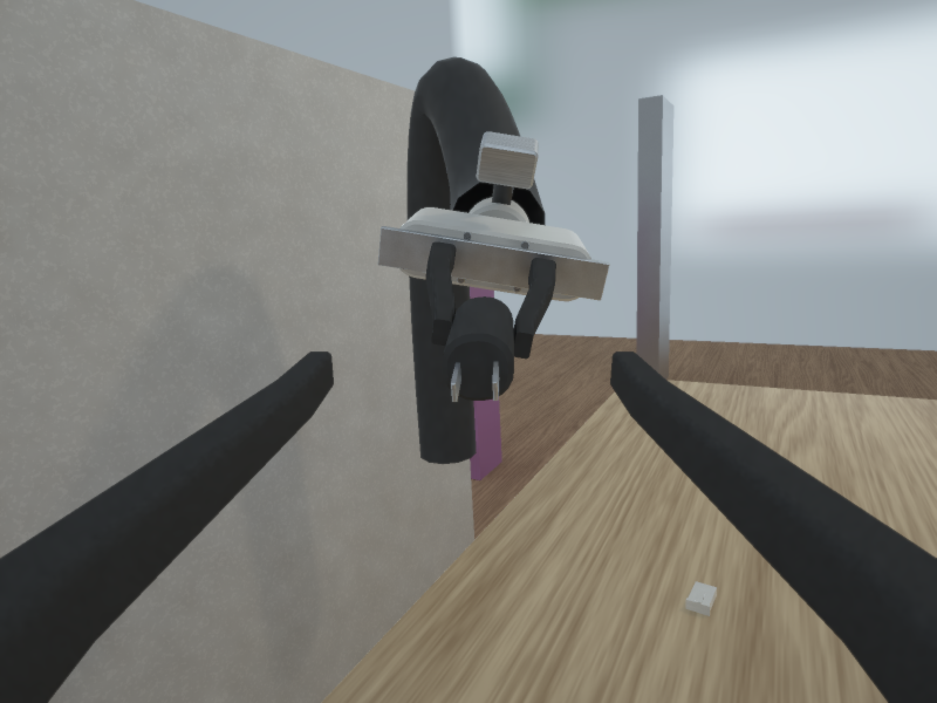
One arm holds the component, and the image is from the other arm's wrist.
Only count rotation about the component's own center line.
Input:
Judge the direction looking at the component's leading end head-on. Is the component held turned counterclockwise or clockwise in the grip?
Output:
counterclockwise
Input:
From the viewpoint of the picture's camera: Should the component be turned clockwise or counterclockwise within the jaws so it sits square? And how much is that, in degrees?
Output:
12.2 degrees clockwise
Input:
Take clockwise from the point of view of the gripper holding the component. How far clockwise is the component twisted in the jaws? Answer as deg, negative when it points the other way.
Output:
+12.2
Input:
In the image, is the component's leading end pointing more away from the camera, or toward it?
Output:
toward
